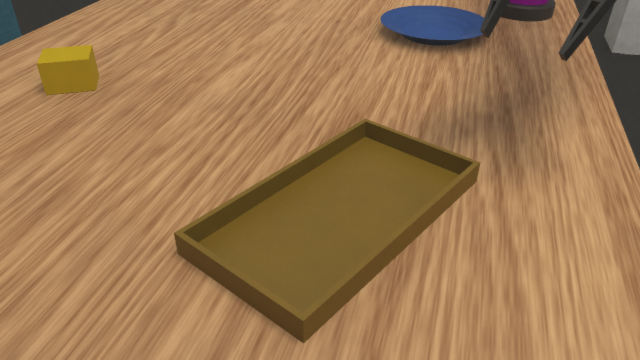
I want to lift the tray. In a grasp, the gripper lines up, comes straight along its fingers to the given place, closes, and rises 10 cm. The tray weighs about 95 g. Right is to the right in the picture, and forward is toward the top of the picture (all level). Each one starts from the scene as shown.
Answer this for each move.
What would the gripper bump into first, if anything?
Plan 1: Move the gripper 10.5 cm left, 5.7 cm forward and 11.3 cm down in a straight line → The tray
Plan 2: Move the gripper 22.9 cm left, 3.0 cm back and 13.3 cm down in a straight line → The tray
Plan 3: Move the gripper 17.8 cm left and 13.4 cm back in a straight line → Nothing
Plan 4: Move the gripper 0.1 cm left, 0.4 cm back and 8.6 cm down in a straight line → Nothing
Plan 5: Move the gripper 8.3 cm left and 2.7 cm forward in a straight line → Nothing
